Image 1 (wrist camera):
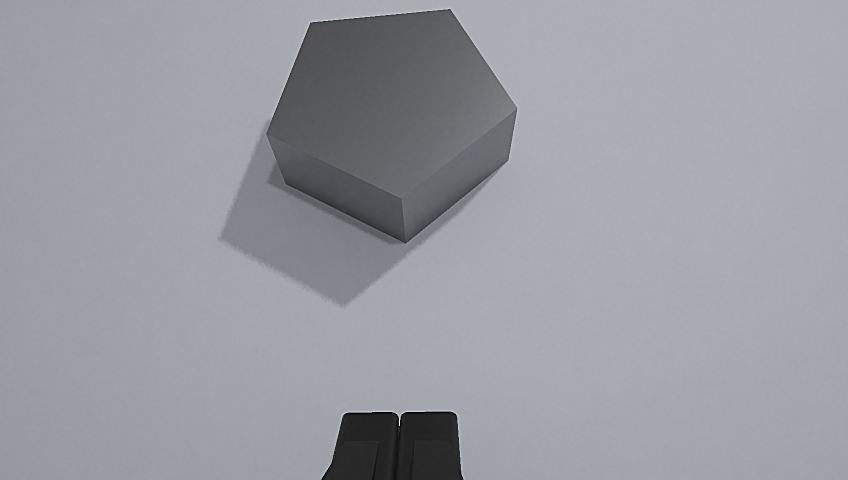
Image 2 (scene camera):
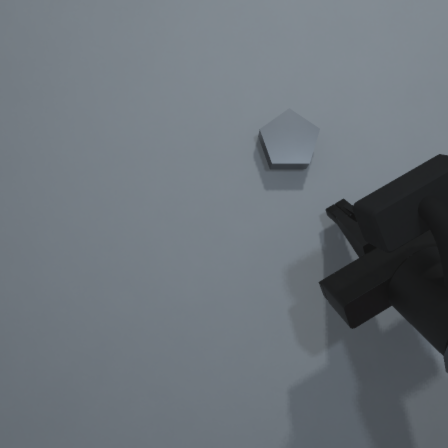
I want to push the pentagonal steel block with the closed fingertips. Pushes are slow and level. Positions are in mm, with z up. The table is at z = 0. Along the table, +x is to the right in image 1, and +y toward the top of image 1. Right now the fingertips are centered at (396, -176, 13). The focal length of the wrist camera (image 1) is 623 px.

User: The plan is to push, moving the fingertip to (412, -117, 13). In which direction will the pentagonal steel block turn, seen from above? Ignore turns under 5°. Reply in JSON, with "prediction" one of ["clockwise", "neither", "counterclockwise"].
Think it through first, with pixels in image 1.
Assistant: The push goes from (400, 432) to (485, 129).
In image 1, it goes mostly up.
The center of mass is at (391, 117). Projected to the push's height, it's at (390, 104).
The push's line passes right of the center of mass.
Pushing up, right of the center of mass, turns it counterclockwise.
Answer: {"prediction": "counterclockwise"}
